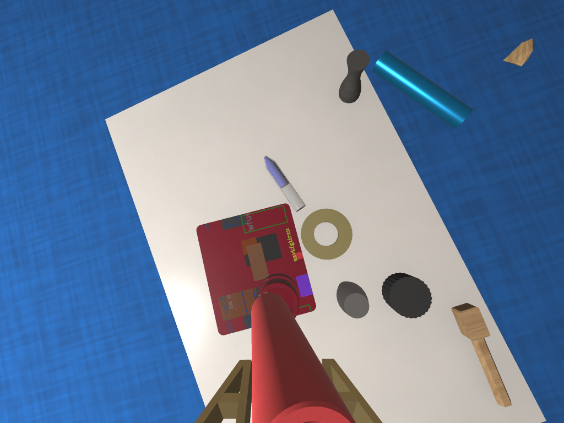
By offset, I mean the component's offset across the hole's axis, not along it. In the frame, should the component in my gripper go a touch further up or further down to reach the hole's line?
up
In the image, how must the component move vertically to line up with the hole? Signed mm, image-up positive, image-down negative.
+1.5 mm
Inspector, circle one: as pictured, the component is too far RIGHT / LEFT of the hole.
Left
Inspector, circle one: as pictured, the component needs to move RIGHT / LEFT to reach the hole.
Right
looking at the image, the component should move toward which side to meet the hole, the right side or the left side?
the right side
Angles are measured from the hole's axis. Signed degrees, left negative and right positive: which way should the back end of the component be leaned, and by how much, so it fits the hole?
-7°
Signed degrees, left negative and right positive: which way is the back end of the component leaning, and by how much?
+7°
